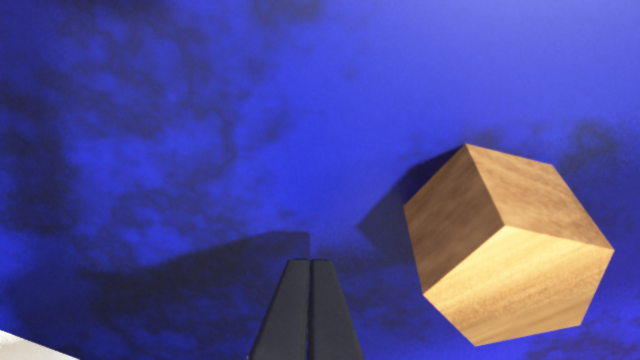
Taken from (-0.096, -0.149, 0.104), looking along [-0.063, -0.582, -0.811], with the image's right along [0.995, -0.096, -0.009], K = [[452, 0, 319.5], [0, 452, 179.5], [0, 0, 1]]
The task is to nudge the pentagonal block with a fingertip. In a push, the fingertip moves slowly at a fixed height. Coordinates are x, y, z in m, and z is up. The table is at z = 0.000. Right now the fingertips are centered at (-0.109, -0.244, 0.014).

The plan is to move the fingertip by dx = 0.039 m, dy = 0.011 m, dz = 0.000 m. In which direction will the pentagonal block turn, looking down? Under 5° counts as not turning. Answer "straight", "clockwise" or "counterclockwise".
clockwise
